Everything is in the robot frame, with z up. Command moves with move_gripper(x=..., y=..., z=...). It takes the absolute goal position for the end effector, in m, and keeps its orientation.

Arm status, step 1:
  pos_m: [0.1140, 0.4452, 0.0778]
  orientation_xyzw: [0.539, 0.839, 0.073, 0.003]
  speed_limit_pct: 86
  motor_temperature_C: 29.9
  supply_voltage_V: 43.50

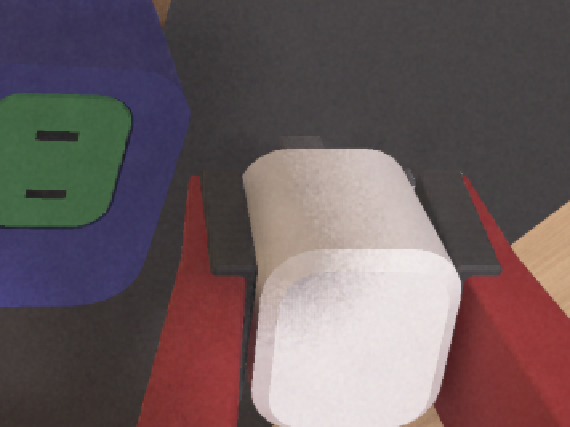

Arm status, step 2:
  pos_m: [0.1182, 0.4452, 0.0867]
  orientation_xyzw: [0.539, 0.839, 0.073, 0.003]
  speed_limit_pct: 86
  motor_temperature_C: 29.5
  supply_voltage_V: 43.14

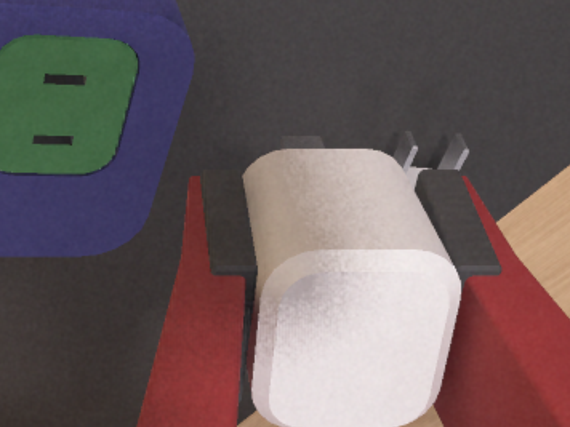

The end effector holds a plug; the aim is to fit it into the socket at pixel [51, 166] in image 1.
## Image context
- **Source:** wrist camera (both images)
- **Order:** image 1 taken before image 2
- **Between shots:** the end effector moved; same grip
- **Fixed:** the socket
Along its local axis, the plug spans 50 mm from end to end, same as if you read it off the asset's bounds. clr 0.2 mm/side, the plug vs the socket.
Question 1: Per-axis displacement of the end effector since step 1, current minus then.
[0.0042, 0.0000, 0.0089]

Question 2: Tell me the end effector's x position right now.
0.1182 m

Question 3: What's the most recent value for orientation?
[0.539, 0.839, 0.073, 0.003]
